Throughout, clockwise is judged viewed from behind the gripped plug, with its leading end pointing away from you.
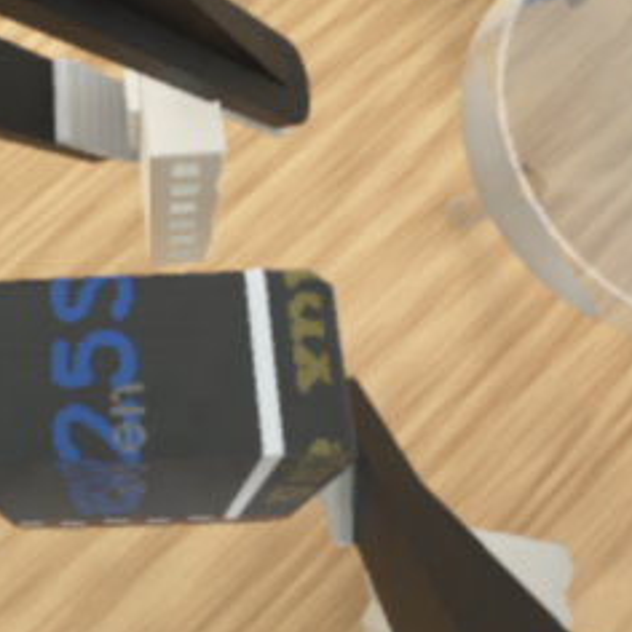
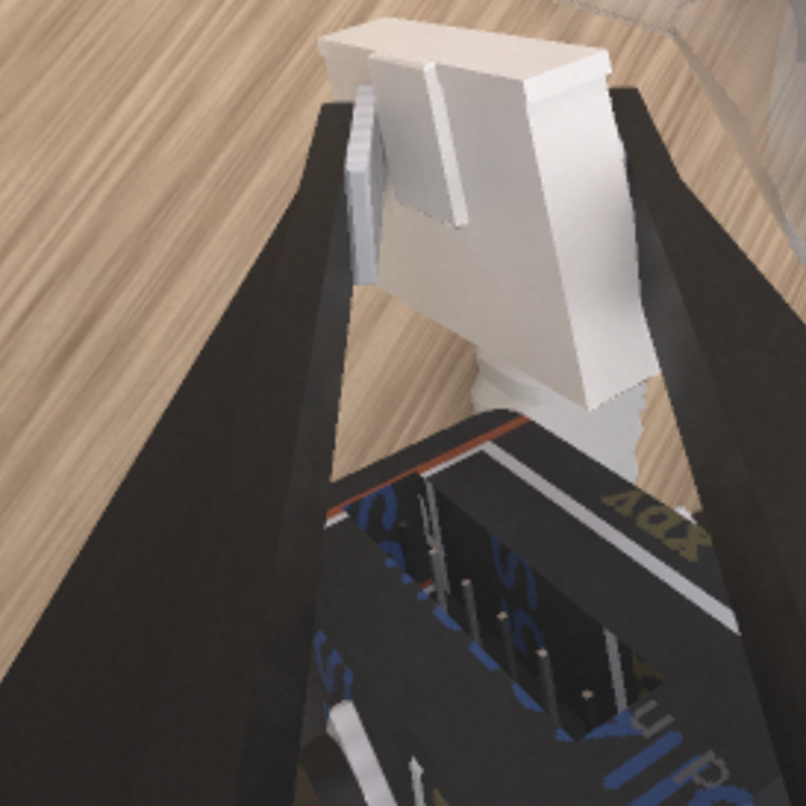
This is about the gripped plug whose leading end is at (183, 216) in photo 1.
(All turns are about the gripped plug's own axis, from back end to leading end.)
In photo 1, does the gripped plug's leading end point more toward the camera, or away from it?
toward
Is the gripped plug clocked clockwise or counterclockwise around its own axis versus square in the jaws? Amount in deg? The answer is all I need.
counterclockwise, 32°
